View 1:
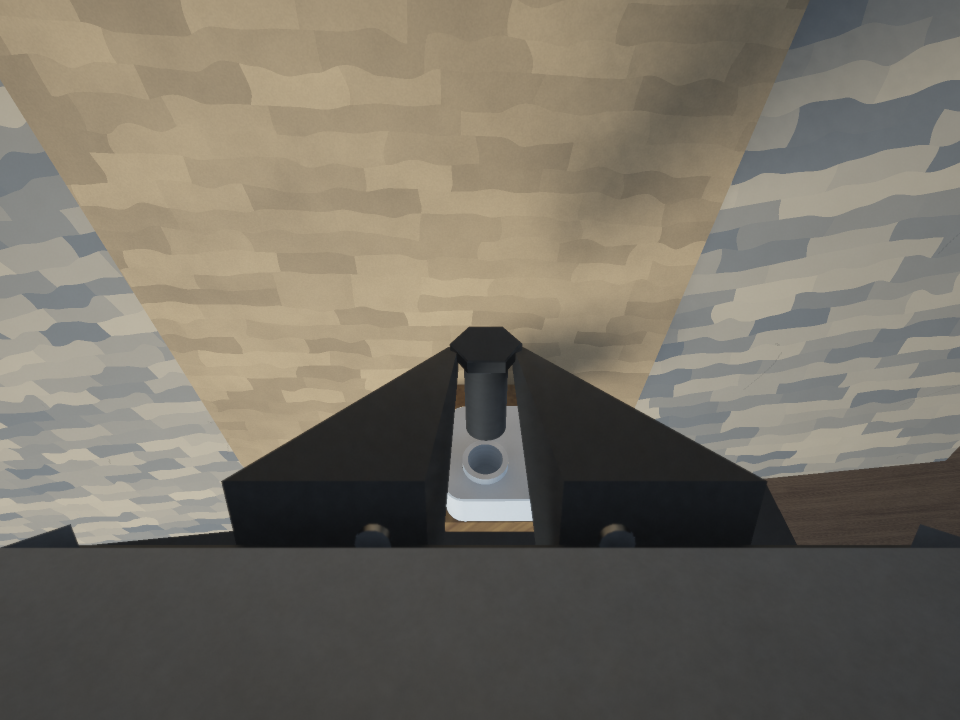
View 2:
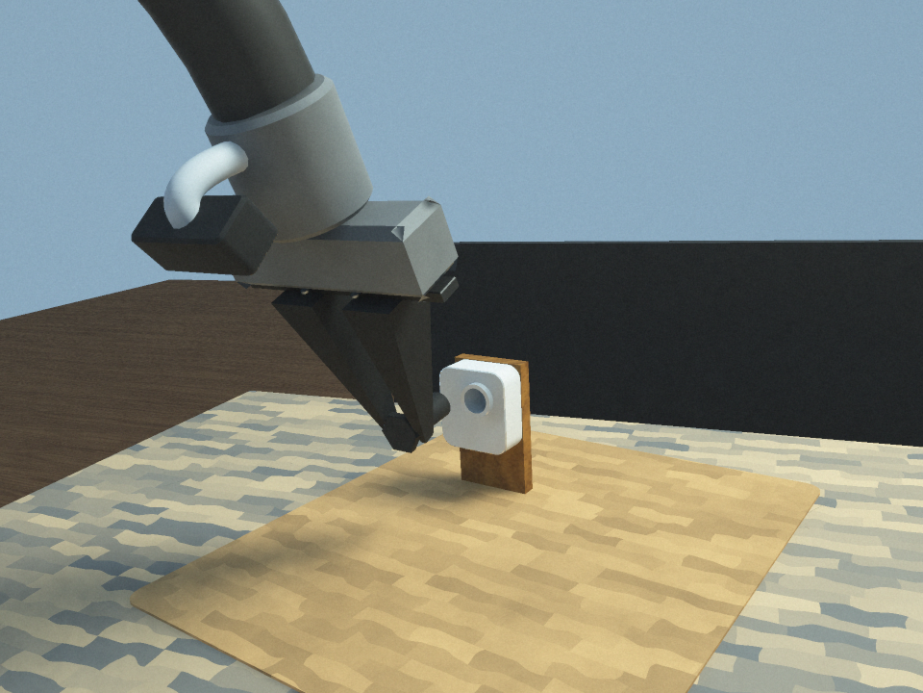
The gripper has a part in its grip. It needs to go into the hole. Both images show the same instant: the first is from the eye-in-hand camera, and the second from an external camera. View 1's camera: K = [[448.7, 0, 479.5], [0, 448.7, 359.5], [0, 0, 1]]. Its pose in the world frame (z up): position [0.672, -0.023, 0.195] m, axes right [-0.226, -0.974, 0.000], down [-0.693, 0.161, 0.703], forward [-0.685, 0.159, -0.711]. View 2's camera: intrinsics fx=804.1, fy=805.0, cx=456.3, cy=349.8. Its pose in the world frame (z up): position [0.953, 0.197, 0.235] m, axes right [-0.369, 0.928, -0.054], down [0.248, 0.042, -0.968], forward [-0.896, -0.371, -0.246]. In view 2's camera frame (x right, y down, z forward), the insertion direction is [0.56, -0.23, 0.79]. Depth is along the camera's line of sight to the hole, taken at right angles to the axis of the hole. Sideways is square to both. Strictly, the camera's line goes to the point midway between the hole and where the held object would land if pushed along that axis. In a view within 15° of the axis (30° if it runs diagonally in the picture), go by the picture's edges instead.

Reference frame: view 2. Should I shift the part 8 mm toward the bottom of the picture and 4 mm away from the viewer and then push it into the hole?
Not yet. Swing the part's tail end 7° toward the top of the picture and 4° toward the viewer, pivoting on its tip. Then make that move, and slide it straight in.
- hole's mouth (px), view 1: (485, 458)
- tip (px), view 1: (485, 426)
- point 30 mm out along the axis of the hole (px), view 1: (485, 420)
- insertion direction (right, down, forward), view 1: [0.01, 0.71, 0.70]
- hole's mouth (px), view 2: (474, 401)
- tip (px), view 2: (439, 404)
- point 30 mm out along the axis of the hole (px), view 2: (448, 414)
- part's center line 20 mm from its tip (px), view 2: (420, 418)
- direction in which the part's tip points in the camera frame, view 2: [0.55, -0.37, 0.75]
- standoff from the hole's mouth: 38 mm
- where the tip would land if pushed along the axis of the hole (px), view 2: (474, 387)
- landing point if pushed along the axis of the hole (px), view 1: (485, 476)

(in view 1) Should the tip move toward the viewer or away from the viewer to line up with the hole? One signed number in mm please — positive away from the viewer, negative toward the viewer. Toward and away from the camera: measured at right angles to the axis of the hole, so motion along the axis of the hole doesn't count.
9

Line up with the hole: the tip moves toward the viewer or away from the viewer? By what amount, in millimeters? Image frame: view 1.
9 mm away
